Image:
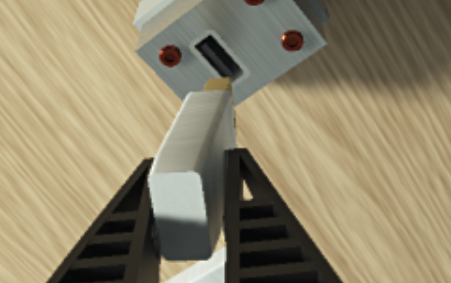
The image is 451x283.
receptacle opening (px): [219, 59]
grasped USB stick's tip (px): [222, 106]
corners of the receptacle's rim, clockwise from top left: [193, 46], [210, 33], [245, 73], [228, 85]
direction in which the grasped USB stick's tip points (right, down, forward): [0.02, -0.44, 0.90]
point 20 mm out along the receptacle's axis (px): [218, 105]
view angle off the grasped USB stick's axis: 22 deg
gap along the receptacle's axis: 0.0185 m
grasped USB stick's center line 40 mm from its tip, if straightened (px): [221, 237]
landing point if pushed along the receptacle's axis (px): [223, 64]
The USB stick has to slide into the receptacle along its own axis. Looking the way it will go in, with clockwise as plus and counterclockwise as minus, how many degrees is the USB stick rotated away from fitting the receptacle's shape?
+32°
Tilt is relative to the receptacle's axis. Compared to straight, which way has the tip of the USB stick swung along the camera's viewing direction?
Away from the camera
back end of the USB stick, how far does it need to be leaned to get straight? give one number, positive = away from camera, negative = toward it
+9°
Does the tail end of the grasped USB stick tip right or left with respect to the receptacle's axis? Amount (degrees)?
left, 7 deg
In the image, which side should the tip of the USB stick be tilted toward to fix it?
Left
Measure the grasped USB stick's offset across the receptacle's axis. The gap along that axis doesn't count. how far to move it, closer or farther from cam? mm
closer, 1.1 mm
